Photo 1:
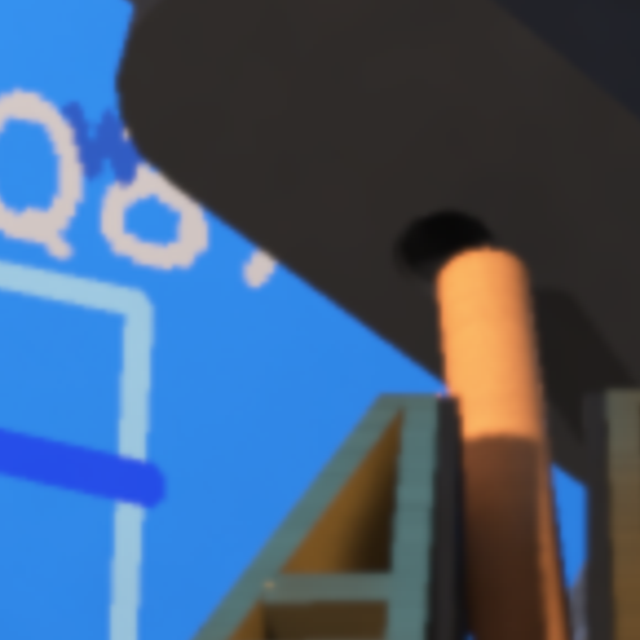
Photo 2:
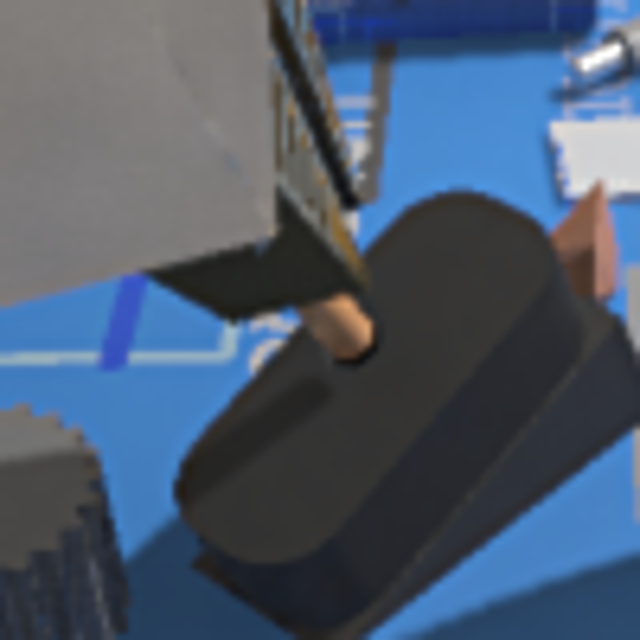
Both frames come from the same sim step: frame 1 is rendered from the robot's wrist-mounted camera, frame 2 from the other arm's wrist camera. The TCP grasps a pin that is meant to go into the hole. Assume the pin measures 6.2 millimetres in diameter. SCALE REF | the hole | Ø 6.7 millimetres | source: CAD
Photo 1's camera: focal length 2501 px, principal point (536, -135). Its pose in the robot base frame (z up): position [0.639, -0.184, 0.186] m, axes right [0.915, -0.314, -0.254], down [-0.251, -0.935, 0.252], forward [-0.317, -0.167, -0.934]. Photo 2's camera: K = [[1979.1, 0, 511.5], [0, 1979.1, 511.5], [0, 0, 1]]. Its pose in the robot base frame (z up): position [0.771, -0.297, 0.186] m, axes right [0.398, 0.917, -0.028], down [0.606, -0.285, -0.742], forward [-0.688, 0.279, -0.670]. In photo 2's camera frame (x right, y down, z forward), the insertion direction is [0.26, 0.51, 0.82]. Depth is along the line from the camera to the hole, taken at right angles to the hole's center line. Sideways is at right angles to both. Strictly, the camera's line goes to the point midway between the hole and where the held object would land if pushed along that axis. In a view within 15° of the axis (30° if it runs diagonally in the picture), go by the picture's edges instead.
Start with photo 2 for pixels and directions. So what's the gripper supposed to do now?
Tilt the pin's rear end 8° right and 3° away from the camera, pivoting on its tip. Move the pin 2.9 mm away from the camera. Then push it straight in.
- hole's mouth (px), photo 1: (448, 254)
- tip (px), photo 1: (483, 282)
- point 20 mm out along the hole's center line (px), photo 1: (439, 451)
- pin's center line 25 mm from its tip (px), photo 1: (515, 577)
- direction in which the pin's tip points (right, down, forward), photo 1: [-0.09, -0.59, 0.80]
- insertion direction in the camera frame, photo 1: [0.00, -0.50, 0.87]
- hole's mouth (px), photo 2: (351, 344)
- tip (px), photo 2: (349, 337)
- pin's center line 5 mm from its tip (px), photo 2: (332, 318)
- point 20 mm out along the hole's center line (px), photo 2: (297, 250)
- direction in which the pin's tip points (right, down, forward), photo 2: [0.36, 0.40, 0.84]
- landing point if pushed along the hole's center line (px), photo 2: (361, 358)
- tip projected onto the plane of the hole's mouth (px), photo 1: (484, 240)

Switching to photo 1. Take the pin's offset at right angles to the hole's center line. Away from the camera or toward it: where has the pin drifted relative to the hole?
Toward it

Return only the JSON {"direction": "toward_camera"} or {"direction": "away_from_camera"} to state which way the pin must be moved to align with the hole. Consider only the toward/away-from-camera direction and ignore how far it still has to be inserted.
{"direction": "away_from_camera"}

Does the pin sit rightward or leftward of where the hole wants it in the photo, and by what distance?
Rightward, 2.5 mm

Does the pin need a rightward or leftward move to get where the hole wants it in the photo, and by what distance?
Leftward, 2.5 mm

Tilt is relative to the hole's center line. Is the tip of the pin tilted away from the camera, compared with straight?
No

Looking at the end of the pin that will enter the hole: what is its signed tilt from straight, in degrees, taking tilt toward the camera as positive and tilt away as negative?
6°
